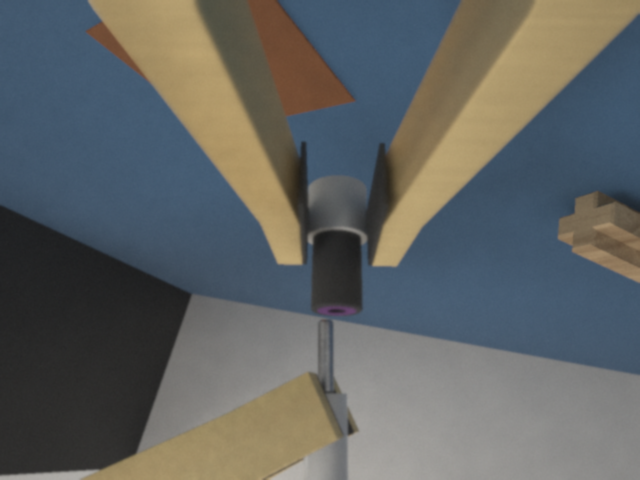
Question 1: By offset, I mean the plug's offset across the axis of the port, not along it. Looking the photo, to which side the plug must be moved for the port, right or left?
Right
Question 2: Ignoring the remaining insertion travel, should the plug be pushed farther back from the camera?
No.
